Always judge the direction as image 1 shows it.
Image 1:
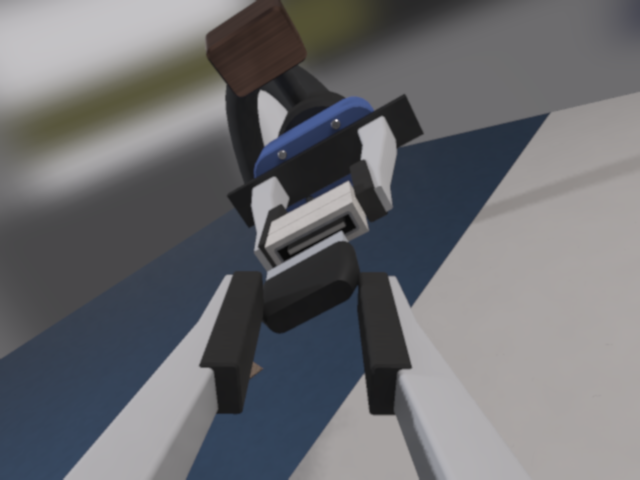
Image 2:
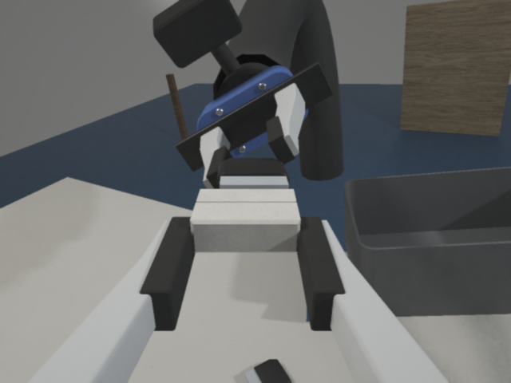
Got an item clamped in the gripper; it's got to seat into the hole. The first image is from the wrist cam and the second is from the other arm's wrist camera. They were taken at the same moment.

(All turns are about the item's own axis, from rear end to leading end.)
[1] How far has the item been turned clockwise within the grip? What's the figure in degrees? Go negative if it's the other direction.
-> -31
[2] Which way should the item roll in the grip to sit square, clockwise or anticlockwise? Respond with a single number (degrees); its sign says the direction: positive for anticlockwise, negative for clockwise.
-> -31
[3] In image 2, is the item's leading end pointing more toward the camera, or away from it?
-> Toward
